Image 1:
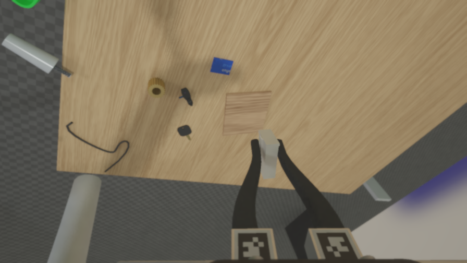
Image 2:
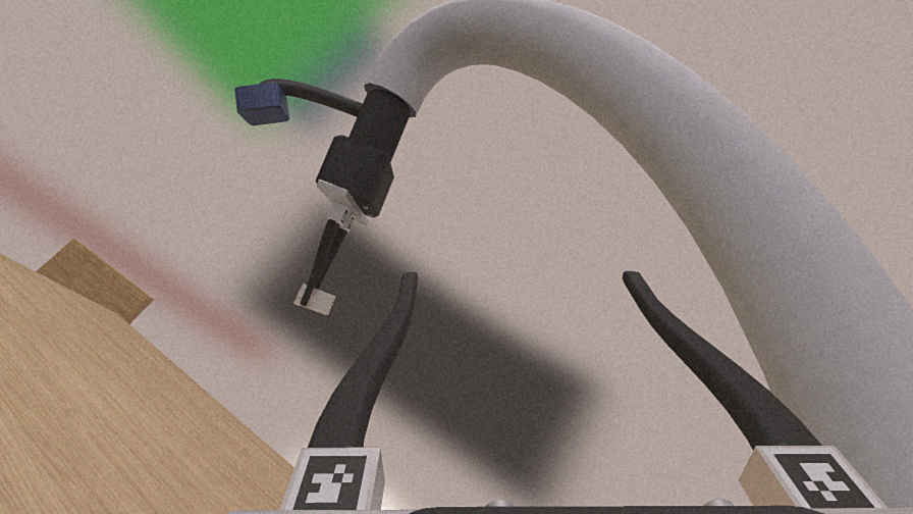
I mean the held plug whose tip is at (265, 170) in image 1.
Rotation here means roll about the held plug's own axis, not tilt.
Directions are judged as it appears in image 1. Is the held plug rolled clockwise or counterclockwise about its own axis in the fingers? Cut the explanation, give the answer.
counterclockwise
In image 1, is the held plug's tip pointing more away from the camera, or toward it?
away
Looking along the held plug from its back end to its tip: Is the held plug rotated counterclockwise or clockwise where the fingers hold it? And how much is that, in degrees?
9° counterclockwise
